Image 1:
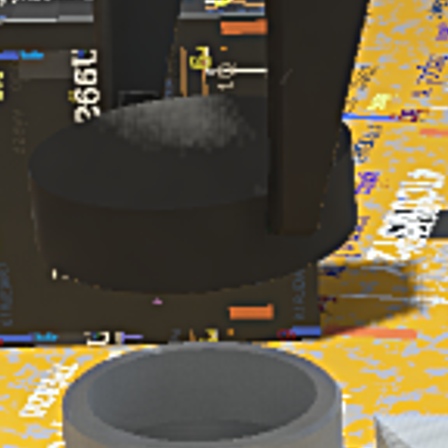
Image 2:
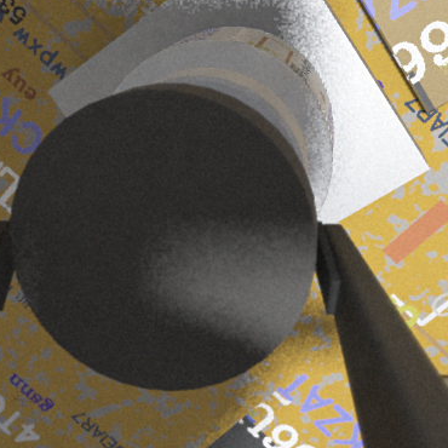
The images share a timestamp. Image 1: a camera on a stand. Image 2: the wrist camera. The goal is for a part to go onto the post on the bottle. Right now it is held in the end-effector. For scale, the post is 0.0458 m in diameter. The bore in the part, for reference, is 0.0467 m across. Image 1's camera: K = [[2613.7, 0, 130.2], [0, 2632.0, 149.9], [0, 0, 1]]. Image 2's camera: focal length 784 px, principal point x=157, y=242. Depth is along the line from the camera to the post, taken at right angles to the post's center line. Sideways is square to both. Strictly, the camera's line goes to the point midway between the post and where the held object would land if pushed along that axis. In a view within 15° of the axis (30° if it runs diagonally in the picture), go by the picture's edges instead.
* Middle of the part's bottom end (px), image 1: x=197, y=230
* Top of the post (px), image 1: x=201, y=393
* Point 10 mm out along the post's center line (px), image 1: x=199, y=336
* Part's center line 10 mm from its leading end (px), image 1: x=191, y=171
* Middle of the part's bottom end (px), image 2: x=172, y=227
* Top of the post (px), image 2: x=196, y=184
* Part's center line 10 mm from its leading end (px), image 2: x=161, y=242
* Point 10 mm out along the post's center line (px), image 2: x=188, y=197
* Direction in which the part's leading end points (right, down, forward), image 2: [0.21, -0.27, 0.94]
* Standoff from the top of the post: 28 mm
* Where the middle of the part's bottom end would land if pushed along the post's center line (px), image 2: x=197, y=185
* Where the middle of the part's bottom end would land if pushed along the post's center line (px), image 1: x=202, y=392

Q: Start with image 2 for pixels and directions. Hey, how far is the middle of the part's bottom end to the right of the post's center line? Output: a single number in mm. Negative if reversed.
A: 0

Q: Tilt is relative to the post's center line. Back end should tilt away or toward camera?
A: away

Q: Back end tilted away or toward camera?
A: toward
